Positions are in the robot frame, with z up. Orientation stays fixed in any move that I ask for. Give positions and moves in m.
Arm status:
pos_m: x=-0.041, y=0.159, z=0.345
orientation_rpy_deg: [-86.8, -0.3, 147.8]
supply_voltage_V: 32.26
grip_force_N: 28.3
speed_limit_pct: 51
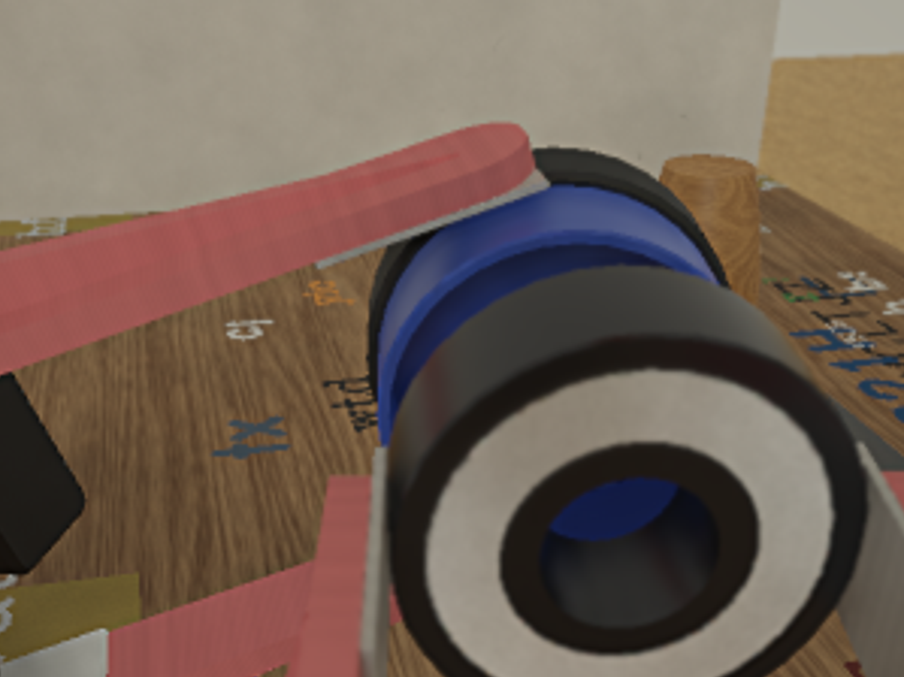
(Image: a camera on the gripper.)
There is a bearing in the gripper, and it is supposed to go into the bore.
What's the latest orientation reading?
[-86.8, -0.3, 147.8]
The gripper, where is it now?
x=-0.041, y=0.159, z=0.345
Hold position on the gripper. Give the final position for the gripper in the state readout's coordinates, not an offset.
x=-0.041, y=0.159, z=0.345
